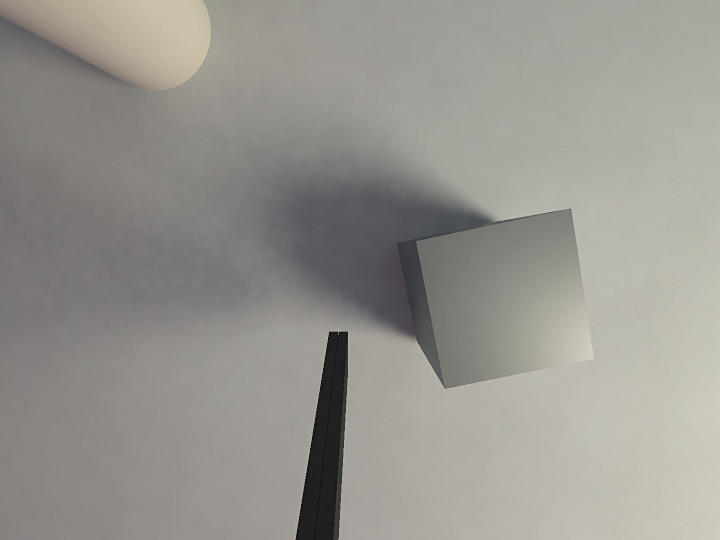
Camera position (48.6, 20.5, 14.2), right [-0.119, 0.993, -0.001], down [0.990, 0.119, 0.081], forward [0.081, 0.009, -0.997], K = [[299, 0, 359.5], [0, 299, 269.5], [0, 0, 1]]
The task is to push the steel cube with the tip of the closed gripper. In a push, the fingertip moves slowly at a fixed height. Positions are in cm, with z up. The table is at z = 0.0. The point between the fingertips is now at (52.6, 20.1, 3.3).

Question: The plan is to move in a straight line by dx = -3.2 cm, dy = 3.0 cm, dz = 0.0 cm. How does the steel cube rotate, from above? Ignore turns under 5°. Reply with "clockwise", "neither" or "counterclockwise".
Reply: clockwise

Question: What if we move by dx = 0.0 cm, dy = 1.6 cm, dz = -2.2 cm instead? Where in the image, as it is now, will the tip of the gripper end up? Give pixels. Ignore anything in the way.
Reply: (376, 337)

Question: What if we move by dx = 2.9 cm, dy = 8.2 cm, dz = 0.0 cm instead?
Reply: (542, 449)

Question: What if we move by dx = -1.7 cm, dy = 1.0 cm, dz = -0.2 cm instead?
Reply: (371, 307)
